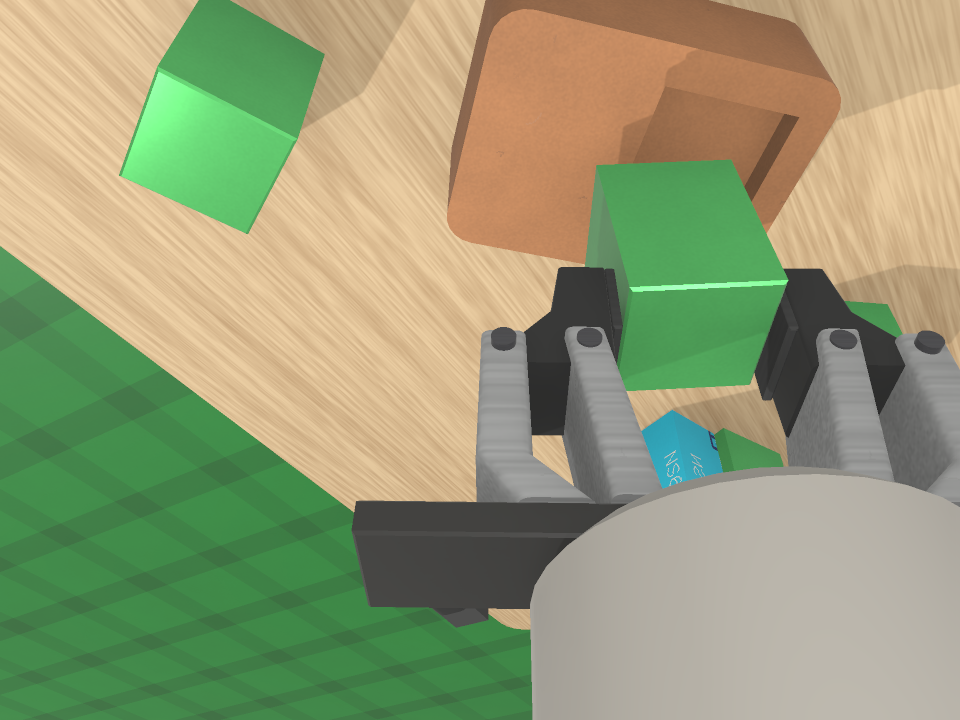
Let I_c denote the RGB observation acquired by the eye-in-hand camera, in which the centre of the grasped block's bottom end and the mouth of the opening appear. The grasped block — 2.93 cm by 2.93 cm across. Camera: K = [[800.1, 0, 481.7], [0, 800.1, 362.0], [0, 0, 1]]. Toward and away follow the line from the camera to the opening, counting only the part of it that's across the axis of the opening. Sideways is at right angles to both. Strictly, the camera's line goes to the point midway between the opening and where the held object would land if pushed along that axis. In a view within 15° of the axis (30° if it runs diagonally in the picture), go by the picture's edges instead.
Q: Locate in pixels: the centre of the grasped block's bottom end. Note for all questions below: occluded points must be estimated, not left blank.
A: (653, 215)

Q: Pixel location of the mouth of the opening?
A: (702, 163)

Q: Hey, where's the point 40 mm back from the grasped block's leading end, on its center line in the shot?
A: (694, 341)

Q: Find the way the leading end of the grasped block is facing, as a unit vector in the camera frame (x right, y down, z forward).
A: [-0.06, -0.74, 0.67]

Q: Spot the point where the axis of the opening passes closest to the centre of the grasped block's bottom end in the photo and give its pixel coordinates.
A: (709, 182)

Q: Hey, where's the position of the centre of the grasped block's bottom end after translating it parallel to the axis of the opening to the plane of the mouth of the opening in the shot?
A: (648, 196)

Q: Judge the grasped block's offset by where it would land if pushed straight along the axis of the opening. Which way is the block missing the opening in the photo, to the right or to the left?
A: It's missing it to the left.

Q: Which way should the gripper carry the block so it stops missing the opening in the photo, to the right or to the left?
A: It should carry it to the right.

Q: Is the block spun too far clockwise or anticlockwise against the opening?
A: anticlockwise

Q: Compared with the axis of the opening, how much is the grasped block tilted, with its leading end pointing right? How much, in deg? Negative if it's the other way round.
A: -3

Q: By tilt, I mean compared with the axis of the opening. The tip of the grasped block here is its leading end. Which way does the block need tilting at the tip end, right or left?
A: Right

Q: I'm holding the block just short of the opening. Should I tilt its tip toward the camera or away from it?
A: Away from the camera.

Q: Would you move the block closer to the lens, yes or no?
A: Yes

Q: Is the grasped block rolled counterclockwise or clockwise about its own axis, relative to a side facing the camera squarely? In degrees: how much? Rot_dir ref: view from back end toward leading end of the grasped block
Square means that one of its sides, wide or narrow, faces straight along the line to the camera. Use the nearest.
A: Clockwise, 23°
